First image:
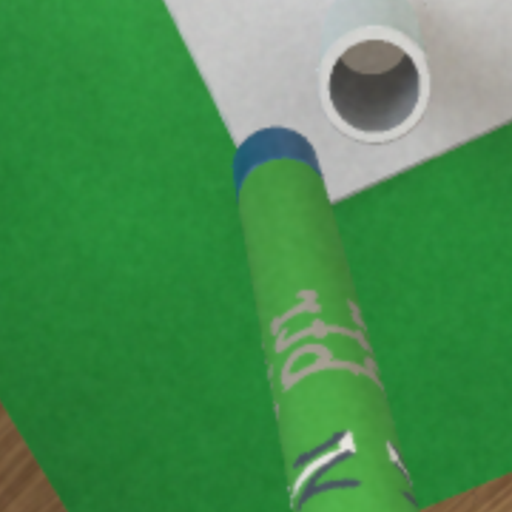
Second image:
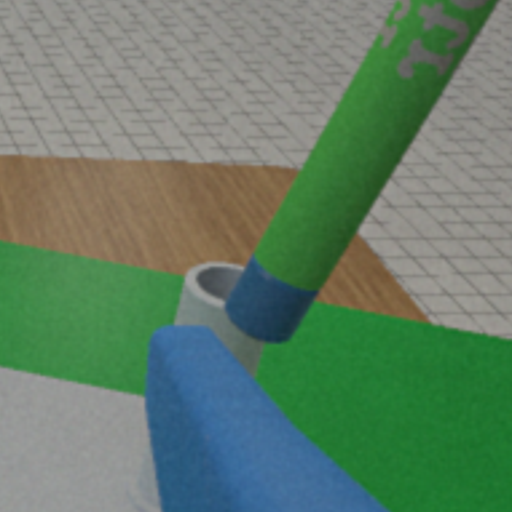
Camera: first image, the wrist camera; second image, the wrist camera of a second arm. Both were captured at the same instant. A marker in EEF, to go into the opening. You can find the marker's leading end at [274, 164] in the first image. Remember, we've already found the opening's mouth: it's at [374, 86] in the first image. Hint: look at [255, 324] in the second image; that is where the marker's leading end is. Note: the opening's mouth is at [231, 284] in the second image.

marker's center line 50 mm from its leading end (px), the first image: [319, 358]
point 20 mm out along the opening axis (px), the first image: [376, 117]
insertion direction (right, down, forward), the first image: [-0.01, -0.44, 0.90]
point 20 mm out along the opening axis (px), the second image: [259, 178]
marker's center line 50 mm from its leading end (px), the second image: [427, 34]
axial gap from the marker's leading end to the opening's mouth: 2.7 mm
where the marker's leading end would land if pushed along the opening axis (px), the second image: [251, 339]
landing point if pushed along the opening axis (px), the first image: [275, 159]
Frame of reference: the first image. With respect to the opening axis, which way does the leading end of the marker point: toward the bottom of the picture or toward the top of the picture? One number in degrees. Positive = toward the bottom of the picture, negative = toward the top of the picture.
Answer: -11
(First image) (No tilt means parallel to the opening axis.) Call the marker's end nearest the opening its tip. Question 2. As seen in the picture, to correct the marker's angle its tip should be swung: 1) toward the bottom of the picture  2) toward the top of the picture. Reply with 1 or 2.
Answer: 1
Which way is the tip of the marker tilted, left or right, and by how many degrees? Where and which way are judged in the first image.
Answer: Left, 8 degrees
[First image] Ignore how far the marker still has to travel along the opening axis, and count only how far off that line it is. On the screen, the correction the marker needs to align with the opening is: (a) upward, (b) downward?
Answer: (a) upward
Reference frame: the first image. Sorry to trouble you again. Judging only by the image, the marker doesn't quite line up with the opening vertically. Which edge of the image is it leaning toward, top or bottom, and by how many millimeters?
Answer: Bottom, 9.7 mm
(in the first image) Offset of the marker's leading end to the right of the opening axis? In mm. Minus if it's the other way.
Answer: -13.3
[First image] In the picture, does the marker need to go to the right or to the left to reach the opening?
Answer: It needs to go to the right.
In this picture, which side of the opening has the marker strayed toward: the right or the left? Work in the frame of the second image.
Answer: It has strayed toward the right.
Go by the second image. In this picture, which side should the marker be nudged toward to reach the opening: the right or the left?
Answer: It should be nudged toward the left.
